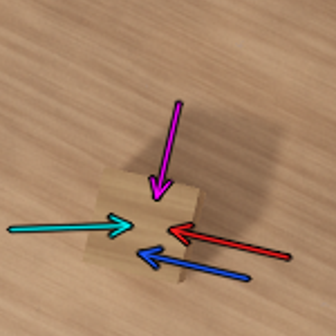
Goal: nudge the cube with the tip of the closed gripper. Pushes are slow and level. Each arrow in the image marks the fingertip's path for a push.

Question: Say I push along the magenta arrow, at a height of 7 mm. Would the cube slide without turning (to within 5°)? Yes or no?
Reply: Yes
